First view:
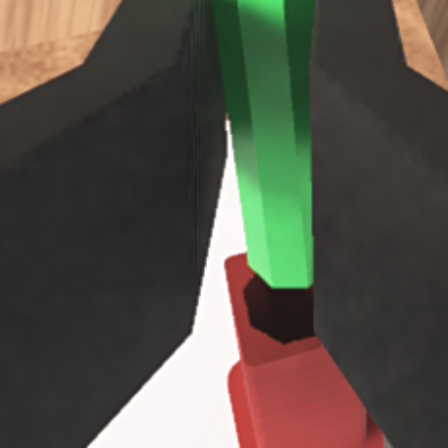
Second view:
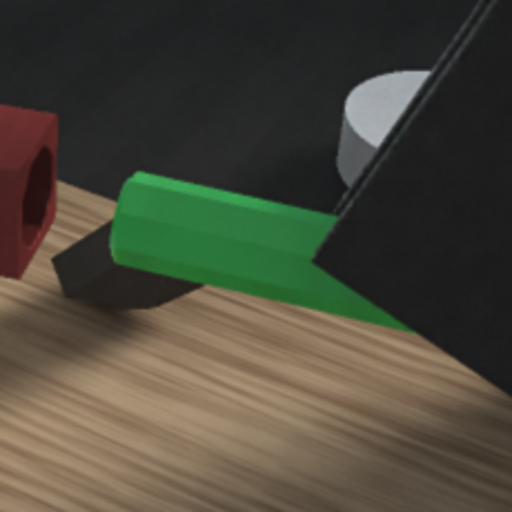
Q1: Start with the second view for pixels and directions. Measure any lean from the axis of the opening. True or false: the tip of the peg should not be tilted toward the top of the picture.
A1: True
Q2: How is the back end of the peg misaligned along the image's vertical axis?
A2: Tilted down
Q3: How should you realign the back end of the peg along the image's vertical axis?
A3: Tilt it up
